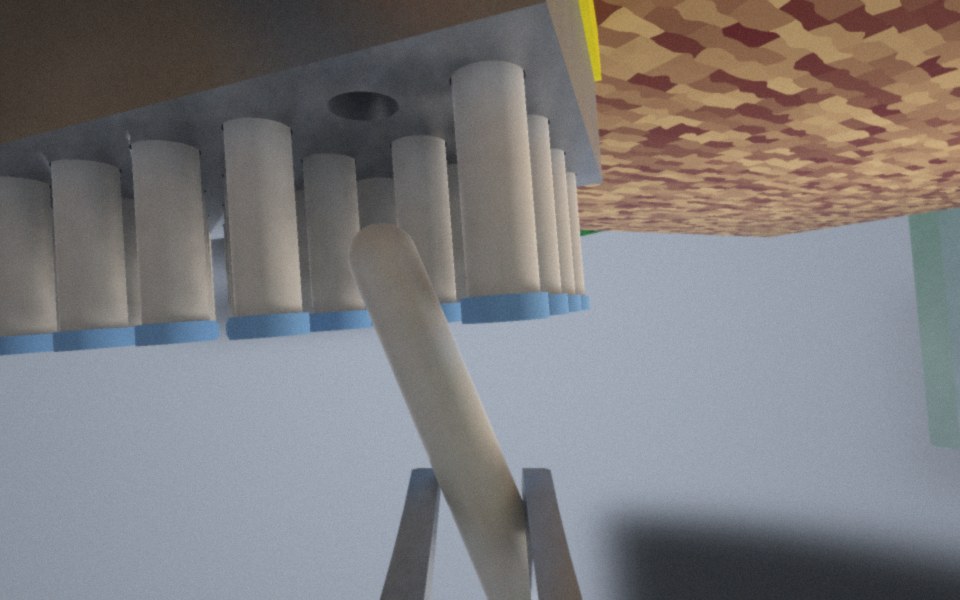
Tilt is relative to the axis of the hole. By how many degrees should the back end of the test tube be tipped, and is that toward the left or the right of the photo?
18.2°, toward the left.
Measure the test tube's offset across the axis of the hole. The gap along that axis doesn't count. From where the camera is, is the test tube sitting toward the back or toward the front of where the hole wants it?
front
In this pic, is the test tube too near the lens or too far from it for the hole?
Too near
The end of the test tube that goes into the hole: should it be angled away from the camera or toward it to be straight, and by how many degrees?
Toward the camera, 4.5°
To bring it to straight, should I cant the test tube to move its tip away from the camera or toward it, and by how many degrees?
Tip toward the camera, 4.5°
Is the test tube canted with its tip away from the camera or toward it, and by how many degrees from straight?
Tip away from the camera, 4.5°
